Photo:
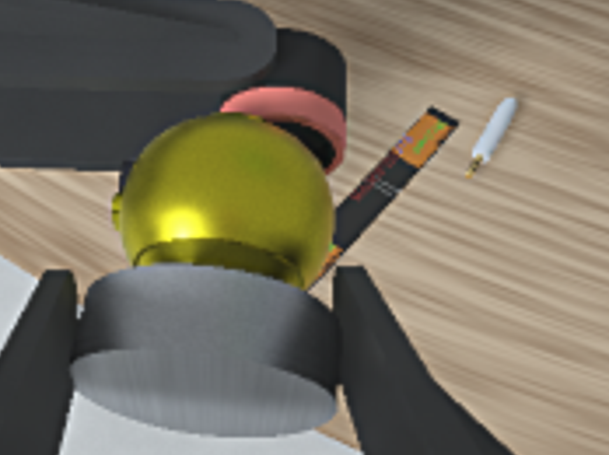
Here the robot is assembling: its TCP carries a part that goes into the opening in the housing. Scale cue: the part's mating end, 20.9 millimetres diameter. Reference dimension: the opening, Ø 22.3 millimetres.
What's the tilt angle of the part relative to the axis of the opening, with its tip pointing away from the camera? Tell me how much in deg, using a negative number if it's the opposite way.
1

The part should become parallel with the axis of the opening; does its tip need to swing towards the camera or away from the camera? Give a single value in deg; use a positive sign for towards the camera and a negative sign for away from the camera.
1

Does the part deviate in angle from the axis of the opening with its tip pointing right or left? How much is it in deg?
1° right

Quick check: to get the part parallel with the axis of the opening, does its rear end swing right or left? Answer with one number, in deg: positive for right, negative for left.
1

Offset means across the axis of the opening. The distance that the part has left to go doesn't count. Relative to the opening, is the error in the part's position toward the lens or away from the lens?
Toward the lens

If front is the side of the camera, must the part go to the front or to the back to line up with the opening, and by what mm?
To the back, 4.1 mm.

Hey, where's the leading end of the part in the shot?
(237, 139)

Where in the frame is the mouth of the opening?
(279, 151)

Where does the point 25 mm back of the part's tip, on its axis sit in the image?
(223, 239)

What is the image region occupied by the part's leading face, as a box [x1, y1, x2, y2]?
[192, 111, 283, 165]

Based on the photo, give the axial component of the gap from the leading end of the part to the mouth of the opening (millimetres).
0.4

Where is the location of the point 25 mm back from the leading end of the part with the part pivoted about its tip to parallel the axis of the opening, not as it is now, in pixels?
(226, 241)

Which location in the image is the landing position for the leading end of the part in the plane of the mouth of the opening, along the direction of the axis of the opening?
(237, 137)
